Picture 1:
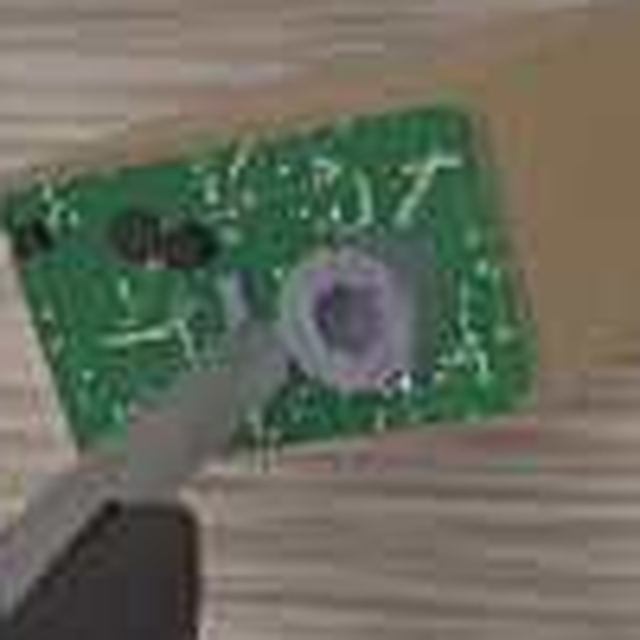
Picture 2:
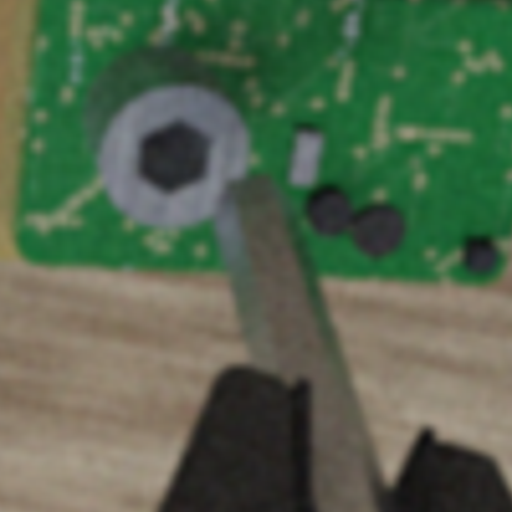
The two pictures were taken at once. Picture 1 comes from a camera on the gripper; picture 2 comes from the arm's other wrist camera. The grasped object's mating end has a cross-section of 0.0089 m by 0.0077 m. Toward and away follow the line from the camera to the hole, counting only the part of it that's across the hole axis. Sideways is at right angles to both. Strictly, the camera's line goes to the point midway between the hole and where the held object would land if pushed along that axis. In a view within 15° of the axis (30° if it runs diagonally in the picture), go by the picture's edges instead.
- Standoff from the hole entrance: 10.8 mm
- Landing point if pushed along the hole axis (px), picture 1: x=295, y=327
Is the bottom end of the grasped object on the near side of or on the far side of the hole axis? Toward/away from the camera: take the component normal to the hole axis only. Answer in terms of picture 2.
Far side
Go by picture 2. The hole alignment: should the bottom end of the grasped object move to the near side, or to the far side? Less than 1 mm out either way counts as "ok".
Near side
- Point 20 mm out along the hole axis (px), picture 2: x=214, y=242
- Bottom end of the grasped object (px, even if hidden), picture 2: x=252, y=207
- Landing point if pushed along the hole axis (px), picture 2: x=230, y=163
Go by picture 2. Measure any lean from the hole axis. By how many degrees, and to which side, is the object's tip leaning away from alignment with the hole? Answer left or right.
5 degrees, right
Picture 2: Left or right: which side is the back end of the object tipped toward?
Left
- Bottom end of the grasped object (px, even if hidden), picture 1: x=255, y=352
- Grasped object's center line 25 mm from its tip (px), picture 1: x=178, y=428
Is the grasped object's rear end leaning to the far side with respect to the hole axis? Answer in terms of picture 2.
No
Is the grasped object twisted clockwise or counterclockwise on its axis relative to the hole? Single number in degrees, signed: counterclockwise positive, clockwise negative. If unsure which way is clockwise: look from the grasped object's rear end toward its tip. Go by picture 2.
-13
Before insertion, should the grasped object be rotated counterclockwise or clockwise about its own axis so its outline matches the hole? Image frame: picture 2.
Counterclockwise
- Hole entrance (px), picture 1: x=345, y=320
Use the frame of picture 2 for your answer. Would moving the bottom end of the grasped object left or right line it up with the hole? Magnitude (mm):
Left, 5.2 mm
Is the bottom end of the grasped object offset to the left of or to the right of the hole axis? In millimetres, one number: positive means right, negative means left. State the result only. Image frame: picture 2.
+5.2
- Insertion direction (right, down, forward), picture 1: [0.25, -0.38, 0.89]
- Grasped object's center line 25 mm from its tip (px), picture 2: x=282, y=309
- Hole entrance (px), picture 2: x=175, y=158
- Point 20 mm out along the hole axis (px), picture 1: x=271, y=370
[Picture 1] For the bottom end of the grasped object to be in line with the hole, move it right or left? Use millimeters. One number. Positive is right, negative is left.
+6.2
